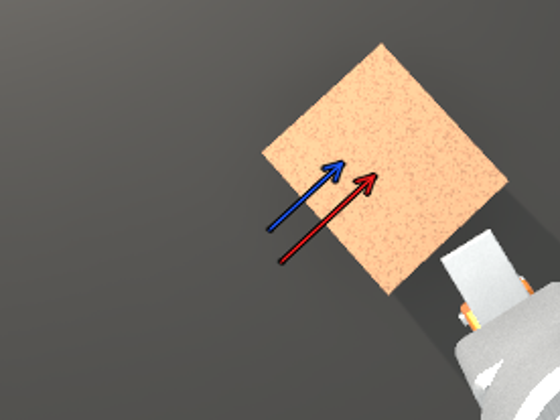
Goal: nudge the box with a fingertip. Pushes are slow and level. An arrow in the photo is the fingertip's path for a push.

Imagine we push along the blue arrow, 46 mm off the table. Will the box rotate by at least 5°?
Yes
